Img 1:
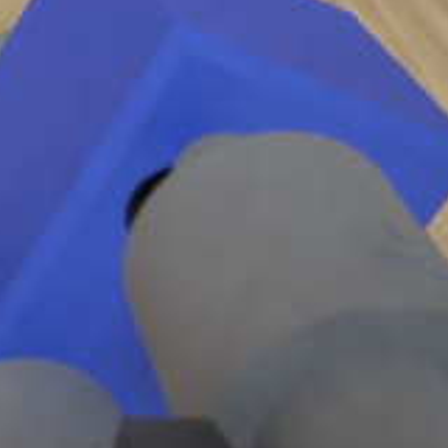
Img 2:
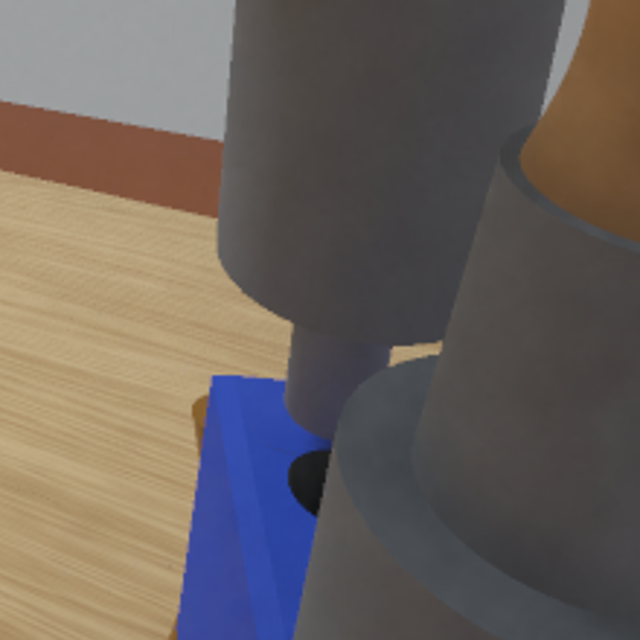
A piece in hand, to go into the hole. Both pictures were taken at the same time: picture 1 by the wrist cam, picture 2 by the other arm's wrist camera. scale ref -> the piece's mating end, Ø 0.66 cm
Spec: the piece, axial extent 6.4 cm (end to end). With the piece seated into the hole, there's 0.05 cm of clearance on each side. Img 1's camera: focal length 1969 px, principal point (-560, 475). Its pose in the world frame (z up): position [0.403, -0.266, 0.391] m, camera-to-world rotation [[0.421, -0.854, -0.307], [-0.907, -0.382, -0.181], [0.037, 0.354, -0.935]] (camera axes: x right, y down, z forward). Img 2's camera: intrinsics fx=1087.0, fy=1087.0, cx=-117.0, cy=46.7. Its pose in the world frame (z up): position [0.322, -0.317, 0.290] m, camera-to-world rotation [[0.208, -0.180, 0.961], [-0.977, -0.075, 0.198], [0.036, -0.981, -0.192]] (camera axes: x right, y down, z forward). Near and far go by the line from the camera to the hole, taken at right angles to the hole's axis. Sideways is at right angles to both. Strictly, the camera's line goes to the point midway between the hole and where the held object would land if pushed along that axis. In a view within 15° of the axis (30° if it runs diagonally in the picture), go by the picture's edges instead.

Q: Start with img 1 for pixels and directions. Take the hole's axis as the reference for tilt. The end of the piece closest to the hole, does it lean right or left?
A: It leans right.

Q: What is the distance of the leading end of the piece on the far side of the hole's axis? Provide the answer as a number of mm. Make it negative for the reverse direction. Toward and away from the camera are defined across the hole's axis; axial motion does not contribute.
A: -3

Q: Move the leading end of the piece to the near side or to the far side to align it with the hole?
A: far side
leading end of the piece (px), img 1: (217, 172)
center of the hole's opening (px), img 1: (175, 209)
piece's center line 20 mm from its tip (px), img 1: (284, 298)
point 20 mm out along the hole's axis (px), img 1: (249, 336)
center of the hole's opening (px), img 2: (343, 489)
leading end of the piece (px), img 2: (330, 409)
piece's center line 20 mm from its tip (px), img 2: (364, 178)
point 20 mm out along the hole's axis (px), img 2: (393, 254)
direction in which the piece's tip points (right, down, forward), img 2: [0.06, 0.91, 0.42]
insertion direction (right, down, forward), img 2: [0.01, 0.91, 0.41]
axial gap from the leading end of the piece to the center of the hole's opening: 3 mm
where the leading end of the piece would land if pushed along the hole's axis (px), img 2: (324, 440)
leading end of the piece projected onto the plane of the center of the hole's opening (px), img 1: (206, 156)
